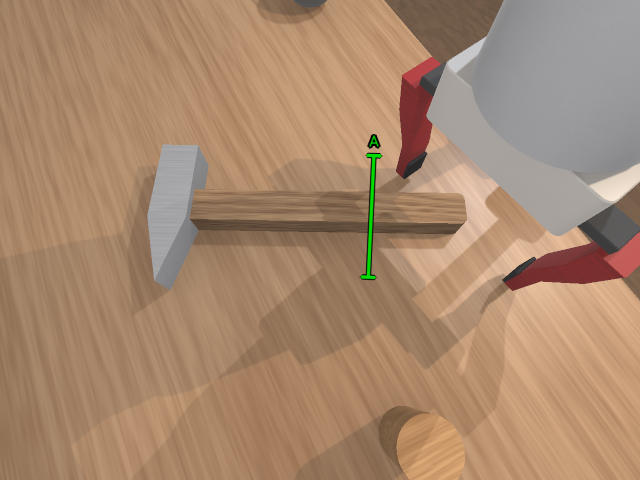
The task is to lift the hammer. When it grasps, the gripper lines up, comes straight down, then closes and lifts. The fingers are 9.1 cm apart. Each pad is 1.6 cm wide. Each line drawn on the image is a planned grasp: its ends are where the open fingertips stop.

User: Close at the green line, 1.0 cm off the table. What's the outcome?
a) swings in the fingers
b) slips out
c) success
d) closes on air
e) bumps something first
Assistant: a
